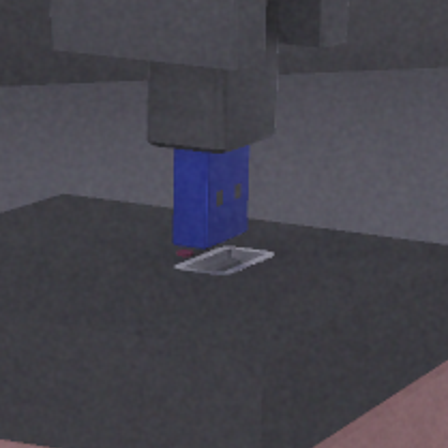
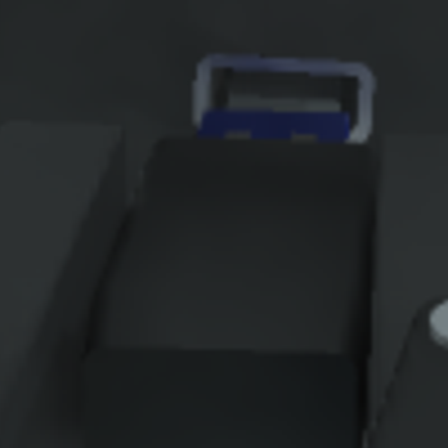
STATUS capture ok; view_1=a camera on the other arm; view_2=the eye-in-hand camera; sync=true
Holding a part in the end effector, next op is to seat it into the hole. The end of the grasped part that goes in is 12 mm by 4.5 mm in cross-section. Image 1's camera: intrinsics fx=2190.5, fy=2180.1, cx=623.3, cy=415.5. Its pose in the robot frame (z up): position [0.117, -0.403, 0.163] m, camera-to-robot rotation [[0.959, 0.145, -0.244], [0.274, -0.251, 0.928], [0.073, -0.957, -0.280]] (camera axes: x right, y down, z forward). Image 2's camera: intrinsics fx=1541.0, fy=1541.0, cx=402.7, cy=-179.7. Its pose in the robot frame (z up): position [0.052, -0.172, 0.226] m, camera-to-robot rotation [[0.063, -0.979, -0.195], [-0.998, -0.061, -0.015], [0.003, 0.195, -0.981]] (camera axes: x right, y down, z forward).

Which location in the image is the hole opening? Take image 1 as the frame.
(225, 260)
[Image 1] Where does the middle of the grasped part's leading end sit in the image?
(210, 238)
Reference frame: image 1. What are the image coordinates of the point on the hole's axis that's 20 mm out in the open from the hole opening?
(229, 95)
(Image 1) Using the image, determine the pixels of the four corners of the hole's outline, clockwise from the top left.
(182, 267), (229, 248), (267, 253), (221, 273)
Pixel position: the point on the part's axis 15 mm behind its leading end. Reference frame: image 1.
(213, 115)
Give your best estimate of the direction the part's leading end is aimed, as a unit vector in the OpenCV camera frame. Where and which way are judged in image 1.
[-0.07, 0.96, 0.28]
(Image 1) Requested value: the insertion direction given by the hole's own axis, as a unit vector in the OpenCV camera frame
[-0.07, 0.96, 0.28]
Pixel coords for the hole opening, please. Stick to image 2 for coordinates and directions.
(283, 99)
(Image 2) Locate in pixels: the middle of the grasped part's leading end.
(276, 135)
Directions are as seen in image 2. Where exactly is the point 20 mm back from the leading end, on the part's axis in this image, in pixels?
(253, 248)
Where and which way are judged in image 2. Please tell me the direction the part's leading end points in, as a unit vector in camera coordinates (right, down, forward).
[0.00, -0.20, 0.98]
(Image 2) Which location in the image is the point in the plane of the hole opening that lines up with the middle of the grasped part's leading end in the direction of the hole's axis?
(278, 124)
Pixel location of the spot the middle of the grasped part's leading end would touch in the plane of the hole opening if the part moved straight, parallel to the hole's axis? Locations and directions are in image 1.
(210, 257)
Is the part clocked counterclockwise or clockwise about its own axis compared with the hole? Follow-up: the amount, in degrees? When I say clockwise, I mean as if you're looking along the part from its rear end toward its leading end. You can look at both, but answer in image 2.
Counterclockwise, 2°
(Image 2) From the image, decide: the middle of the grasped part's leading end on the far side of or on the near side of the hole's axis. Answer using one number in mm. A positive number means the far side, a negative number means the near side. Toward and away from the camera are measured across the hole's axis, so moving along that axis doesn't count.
2.2
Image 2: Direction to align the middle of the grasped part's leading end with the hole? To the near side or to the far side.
Near side
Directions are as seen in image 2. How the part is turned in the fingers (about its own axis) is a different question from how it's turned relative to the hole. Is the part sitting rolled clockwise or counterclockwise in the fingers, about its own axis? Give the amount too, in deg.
0°
